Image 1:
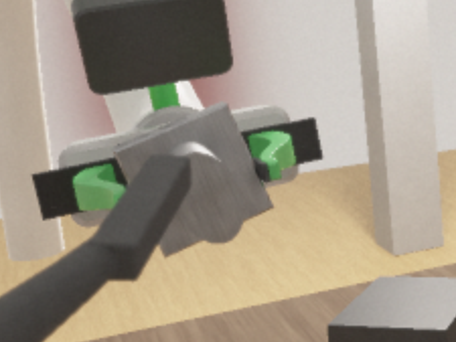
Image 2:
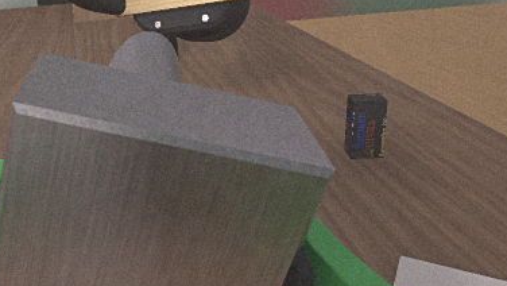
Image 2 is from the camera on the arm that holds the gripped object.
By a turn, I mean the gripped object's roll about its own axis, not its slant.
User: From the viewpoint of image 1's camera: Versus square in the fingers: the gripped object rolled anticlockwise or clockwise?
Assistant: anticlockwise
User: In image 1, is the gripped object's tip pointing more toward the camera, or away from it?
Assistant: toward
